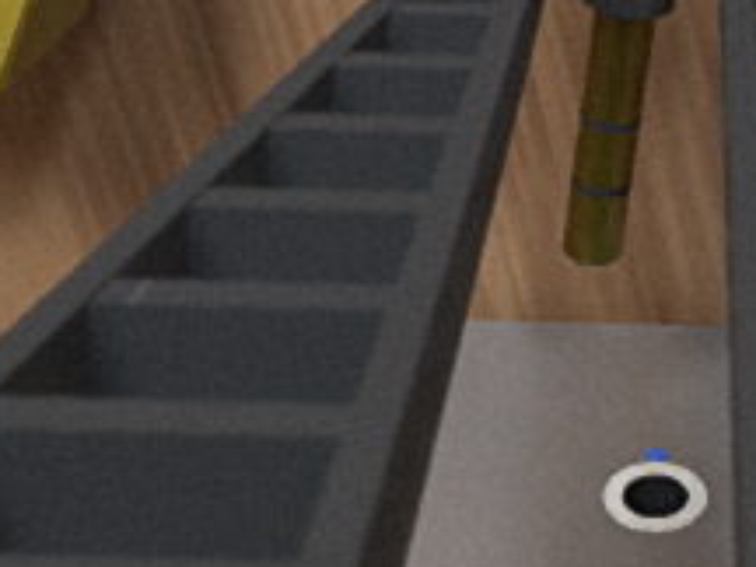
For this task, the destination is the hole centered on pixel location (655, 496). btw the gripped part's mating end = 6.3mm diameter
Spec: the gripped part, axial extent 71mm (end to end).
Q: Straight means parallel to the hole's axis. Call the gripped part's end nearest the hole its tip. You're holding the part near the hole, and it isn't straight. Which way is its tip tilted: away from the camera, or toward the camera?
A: away
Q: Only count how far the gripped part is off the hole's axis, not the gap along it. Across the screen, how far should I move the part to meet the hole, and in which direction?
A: 7.0 mm to the right
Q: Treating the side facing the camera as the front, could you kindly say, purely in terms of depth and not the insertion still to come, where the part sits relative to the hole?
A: Behind it
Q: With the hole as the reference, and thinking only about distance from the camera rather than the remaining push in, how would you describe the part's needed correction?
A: Closer to the camera
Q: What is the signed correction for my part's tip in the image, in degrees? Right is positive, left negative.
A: 6.6°
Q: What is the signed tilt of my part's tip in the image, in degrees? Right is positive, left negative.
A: -6.6°
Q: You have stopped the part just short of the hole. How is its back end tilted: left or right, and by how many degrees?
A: Right, 6.6°
